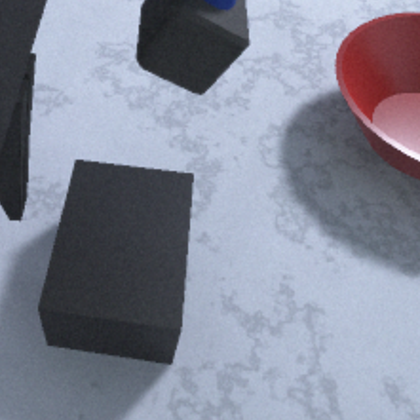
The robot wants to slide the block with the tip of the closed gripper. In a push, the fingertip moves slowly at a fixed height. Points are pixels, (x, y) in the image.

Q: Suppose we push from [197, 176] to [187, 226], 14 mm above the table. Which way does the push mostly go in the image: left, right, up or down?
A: down

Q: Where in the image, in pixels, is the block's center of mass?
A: [121, 258]

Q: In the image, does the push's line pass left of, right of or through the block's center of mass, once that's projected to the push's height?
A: Right of it

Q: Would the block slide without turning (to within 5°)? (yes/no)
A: no
